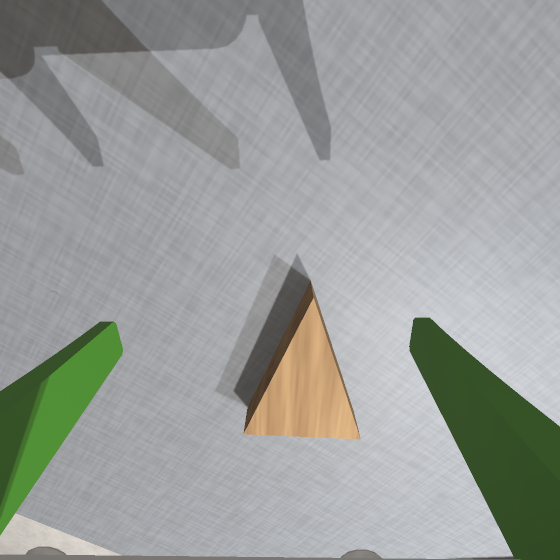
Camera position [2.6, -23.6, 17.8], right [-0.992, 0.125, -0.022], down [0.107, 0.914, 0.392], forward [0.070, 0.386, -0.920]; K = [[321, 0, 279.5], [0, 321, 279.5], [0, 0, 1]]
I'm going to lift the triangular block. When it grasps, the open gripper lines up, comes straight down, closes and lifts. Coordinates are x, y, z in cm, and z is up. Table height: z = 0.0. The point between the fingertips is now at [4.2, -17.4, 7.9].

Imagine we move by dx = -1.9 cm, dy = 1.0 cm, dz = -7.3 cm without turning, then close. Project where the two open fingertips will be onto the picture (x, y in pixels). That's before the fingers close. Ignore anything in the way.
[217, 278] and [400, 275]

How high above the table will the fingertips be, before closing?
0.5 cm

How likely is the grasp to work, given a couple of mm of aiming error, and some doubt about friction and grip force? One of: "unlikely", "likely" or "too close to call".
too close to call
